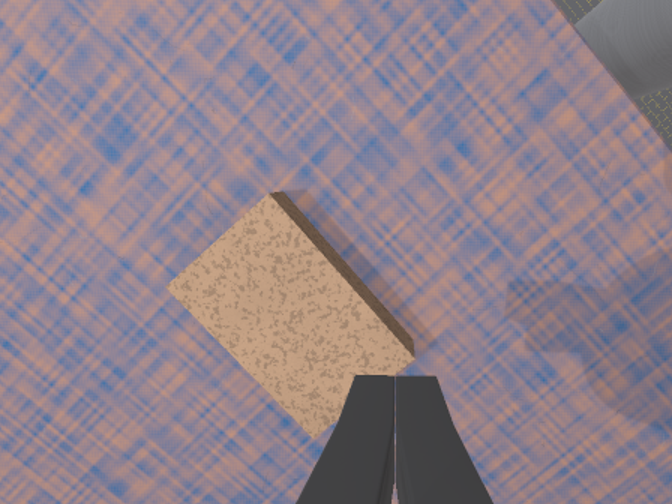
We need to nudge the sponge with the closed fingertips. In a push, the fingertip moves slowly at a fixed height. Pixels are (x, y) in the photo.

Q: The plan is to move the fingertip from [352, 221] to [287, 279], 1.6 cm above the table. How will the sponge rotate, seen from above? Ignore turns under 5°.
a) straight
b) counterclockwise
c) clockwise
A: b
